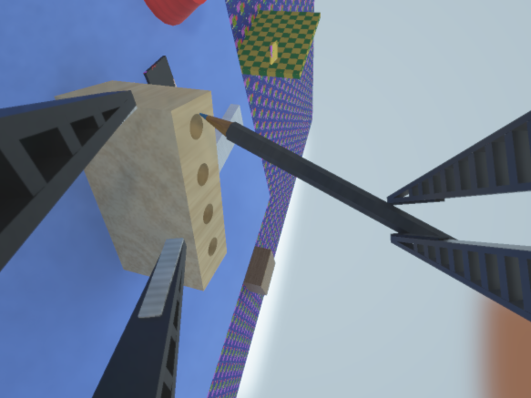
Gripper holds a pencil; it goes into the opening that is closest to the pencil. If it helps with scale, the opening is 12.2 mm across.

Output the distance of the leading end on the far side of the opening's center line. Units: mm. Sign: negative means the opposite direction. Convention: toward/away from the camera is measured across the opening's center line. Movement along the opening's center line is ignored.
-1.2

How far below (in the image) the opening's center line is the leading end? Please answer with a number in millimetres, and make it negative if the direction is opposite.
-6.2

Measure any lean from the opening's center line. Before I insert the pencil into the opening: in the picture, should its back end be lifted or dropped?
Lifted

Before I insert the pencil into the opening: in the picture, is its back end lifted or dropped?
Dropped
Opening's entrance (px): (196, 126)
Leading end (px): (199, 113)
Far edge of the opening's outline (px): (202, 127)
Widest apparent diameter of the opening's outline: 26 px
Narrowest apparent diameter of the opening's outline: 13 px
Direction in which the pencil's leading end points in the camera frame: [-0.86, -0.48, 0.14]
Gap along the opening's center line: 1.9 mm
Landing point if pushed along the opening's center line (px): (196, 113)
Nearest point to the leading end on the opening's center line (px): (200, 127)
